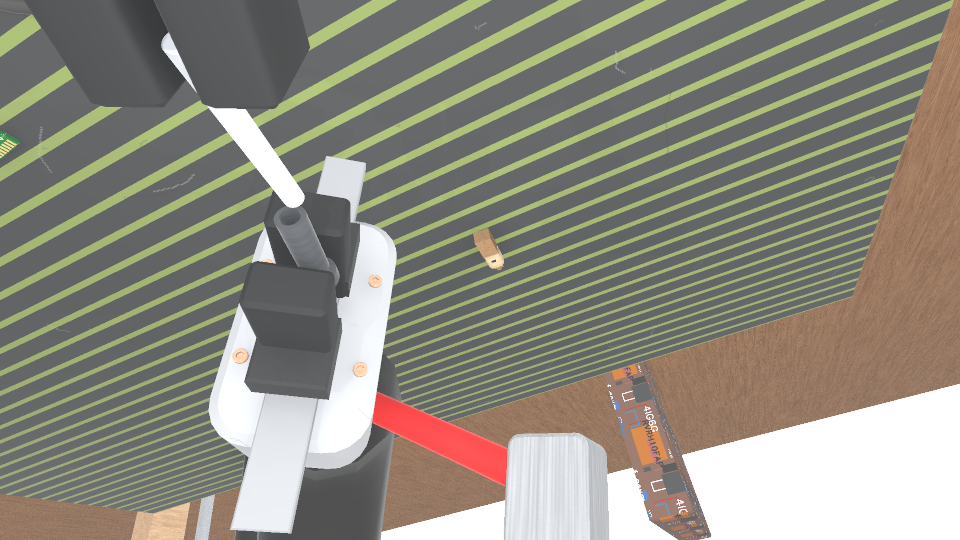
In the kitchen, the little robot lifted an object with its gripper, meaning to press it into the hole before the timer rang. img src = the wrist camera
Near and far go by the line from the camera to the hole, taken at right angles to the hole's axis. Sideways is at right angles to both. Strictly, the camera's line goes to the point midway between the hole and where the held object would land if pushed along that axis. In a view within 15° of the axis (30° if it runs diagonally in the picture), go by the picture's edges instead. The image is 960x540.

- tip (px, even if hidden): [294, 199]
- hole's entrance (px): [290, 216]
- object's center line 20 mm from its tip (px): [261, 153]
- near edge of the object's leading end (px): [298, 206]
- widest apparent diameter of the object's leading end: 18 px
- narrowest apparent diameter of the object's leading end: 15 px
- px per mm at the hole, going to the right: 4.1
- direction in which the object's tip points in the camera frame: [0.02, 0.36, 0.93]
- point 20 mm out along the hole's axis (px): [260, 157]
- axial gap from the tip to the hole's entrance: 2.1 mm
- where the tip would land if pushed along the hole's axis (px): [297, 204]
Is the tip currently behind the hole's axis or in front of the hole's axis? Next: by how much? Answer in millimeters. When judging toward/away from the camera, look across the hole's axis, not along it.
3.0 mm behind
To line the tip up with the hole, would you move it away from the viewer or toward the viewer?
toward
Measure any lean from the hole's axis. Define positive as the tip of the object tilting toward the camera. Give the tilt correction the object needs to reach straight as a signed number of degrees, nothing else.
11.0
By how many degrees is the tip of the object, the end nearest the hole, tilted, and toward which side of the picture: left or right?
7.0° to the right
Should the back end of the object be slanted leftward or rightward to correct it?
It should be slanted rightward.
